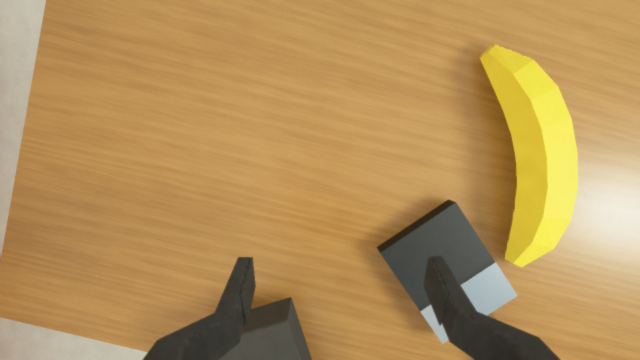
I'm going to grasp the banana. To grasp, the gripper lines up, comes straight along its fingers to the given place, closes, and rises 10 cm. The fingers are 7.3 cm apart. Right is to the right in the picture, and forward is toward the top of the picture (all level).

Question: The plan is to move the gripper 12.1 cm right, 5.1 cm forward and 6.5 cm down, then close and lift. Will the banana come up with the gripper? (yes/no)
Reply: yes

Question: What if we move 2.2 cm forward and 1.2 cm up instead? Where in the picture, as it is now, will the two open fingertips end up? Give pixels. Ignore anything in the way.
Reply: (247, 228) and (437, 228)

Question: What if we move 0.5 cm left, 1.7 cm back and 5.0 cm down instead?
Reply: (263, 268) and (388, 268)

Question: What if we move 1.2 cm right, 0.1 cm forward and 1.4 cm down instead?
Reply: (284, 259) and (440, 259)

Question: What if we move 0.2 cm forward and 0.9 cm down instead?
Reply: (257, 260) and (419, 259)

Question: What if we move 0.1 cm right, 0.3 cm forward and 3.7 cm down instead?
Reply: (268, 241) and (404, 240)

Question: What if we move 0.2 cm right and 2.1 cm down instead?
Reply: (267, 255) and (416, 255)

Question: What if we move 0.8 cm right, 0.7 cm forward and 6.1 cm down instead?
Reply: (286, 223) and (407, 223)

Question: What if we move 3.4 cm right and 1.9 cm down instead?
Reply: (333, 257) and (483, 256)
